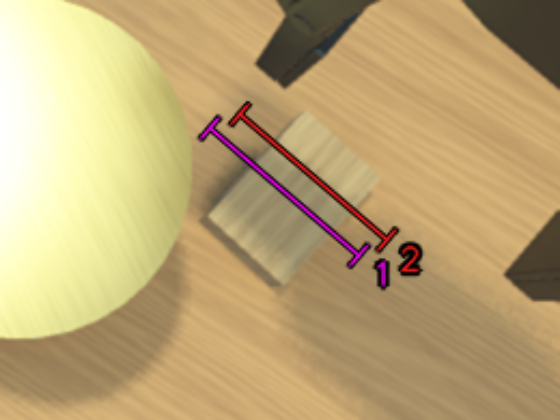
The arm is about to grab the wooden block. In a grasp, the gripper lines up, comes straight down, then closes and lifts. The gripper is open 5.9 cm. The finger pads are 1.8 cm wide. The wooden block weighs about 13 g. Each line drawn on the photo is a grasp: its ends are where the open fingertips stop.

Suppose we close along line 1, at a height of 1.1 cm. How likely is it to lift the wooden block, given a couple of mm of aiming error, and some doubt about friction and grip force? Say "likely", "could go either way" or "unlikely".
likely
